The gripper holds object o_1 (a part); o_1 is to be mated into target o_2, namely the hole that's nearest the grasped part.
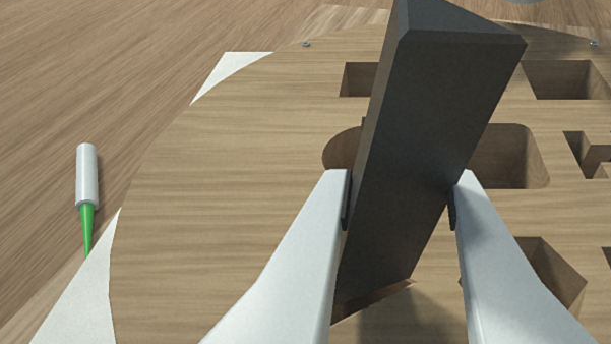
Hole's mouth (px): (360, 282)
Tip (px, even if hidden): (358, 272)
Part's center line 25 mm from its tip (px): (376, 220)
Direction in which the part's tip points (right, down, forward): [-0.26, 0.69, 0.67]
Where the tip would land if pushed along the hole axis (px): (360, 282)
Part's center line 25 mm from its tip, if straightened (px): (351, 221)

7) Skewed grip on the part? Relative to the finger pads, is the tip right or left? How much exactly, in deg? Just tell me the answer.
15° left

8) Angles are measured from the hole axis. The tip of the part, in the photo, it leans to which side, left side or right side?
left

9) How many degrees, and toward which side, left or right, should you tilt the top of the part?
15 degrees, left

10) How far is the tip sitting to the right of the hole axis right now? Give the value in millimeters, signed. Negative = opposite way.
0.0

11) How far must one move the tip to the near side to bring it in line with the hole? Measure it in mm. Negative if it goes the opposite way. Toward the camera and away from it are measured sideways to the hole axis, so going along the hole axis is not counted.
0.0
